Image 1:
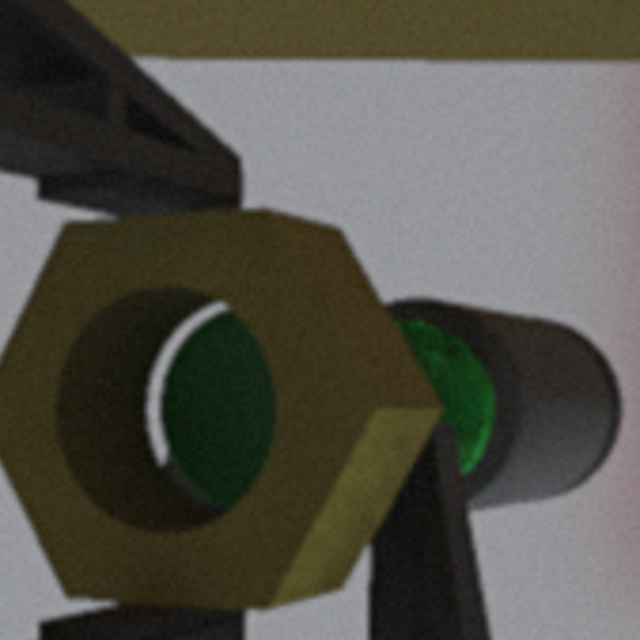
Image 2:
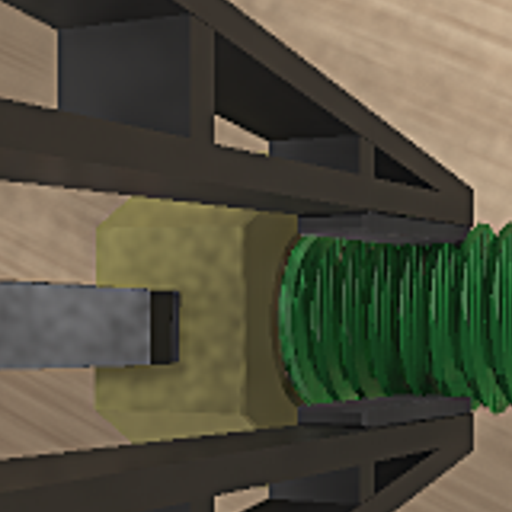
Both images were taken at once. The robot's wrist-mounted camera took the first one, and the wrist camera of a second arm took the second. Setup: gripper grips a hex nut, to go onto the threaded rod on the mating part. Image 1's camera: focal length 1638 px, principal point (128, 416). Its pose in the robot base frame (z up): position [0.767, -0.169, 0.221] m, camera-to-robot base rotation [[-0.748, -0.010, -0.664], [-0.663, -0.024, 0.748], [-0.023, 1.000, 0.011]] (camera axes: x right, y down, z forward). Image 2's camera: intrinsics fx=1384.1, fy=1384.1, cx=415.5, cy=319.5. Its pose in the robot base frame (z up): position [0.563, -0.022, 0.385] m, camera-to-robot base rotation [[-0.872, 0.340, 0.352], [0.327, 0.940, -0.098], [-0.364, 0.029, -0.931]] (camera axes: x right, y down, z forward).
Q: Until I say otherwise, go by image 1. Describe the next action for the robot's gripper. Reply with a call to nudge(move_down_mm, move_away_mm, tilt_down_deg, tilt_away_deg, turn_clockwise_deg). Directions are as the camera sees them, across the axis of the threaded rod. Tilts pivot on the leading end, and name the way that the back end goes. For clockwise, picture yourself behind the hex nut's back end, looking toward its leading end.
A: nudge(-0.1, -0.2, 0, 0, 0)
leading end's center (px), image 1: (247, 409)
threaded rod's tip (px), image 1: (249, 408)
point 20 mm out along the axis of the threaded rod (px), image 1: (165, 408)
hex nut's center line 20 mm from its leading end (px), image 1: (163, 409)
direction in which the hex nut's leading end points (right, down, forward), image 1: [0.47, -0.01, 0.88]
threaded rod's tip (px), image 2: (315, 318)
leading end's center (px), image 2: (313, 319)
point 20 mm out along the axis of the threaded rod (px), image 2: (181, 318)
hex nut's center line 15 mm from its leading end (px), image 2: (211, 319)
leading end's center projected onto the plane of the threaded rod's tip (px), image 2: (314, 319)
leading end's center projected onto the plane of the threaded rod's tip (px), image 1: (248, 409)
